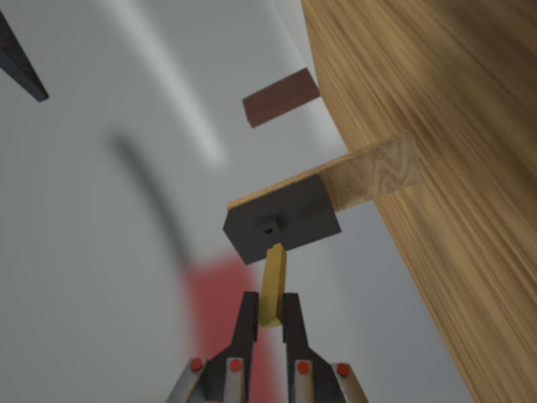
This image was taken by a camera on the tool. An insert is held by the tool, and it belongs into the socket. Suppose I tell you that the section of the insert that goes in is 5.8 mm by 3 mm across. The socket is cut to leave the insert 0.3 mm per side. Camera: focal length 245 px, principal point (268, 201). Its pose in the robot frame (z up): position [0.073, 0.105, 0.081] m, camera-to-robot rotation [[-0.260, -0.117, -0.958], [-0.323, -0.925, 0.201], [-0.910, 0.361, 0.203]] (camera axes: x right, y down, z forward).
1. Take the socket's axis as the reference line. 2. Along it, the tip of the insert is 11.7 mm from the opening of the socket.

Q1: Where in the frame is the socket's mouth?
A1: (269, 231)
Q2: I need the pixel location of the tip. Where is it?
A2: (278, 245)
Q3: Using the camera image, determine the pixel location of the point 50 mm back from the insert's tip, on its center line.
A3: (270, 307)
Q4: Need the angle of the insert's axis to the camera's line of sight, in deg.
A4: 41 degrees
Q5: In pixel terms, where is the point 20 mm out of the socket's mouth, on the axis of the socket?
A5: (268, 248)
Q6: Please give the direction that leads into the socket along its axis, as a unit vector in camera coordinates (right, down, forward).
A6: [0.01, -0.47, 0.88]
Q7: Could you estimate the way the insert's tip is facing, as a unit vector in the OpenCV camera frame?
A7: [0.11, -0.51, 0.85]
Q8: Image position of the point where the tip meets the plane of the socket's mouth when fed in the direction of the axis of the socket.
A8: (277, 235)
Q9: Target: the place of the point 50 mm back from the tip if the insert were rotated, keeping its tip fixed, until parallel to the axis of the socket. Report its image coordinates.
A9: (280, 304)
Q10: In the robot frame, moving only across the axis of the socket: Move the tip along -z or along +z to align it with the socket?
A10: +z
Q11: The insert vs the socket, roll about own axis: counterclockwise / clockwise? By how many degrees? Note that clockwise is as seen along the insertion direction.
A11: Can't tell exactly from this view: probably between 26 degrees clockwise and 10 degrees counterclockwise. I'd look again from closer, or from another side.
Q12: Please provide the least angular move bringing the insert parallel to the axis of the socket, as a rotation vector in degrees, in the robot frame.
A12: [4, 5, 1]
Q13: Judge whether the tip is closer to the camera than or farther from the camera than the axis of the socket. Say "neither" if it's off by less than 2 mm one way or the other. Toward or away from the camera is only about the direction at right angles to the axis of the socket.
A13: farther
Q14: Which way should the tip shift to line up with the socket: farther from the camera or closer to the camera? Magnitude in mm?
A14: closer, 4 mm
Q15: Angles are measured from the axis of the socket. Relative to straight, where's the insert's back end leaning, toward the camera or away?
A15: It's leaning away from the camera.
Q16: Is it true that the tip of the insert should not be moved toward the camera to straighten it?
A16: Yes
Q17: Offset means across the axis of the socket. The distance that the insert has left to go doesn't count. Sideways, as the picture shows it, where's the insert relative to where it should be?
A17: Too far right
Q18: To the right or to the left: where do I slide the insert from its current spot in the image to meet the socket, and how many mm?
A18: To the left, 7 mm
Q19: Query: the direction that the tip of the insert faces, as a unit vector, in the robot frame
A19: [-0.78, 0.61, -0.11]
